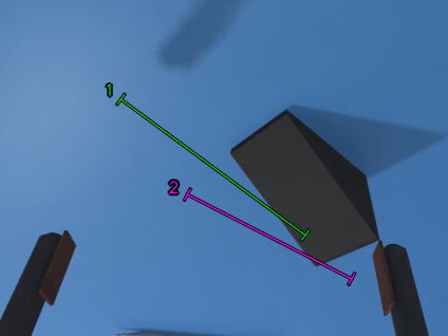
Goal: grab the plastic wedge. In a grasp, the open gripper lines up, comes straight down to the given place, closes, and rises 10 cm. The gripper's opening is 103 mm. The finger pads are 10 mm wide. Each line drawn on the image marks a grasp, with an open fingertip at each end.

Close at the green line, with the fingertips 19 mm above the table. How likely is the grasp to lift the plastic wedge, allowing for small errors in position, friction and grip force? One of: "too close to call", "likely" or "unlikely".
unlikely
